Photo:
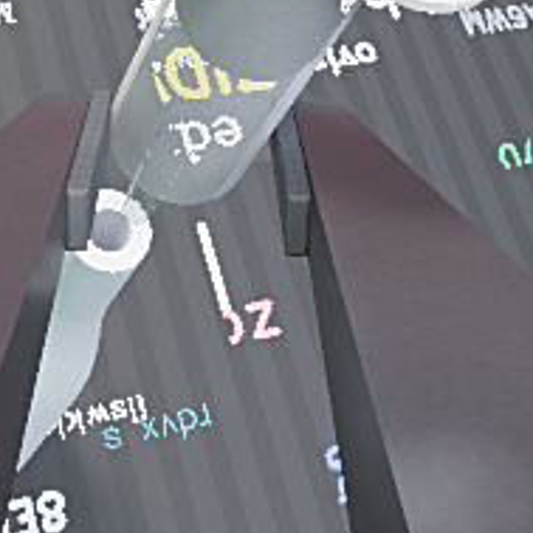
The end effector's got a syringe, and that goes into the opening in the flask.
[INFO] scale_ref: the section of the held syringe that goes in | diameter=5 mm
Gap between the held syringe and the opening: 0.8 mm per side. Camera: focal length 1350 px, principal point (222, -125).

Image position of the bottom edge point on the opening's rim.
(108, 252)

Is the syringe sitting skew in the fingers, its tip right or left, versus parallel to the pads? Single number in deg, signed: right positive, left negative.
-14.0

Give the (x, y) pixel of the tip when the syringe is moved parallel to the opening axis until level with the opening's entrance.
(109, 250)

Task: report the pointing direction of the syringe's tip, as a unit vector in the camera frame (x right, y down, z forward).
[-0.27, 0.58, 0.77]

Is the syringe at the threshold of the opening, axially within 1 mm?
No

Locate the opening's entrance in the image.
(109, 230)

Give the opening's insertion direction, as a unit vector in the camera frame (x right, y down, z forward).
[-0.30, 0.58, 0.76]

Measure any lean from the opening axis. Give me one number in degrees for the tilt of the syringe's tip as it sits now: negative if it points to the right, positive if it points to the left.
-1.7°

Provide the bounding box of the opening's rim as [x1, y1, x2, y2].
[87, 208, 131, 252]

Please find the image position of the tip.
(135, 211)

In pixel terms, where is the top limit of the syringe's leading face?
(135, 197)

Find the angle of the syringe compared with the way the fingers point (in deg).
46.6

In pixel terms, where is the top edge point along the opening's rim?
(110, 208)

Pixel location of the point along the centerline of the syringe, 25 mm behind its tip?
(182, 128)

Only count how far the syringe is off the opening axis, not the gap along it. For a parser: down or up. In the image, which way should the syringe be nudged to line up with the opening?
up

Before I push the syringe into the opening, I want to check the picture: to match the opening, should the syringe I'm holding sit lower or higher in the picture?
higher
